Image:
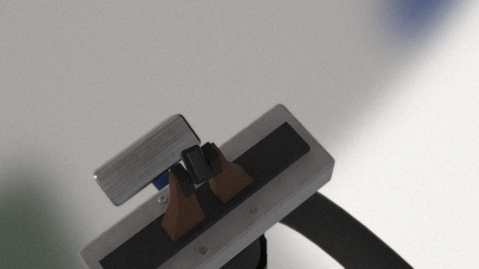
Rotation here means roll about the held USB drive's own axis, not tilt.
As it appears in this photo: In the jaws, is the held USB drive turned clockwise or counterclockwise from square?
Clockwise
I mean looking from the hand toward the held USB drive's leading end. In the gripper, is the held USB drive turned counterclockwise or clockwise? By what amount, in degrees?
Counterclockwise, 12°
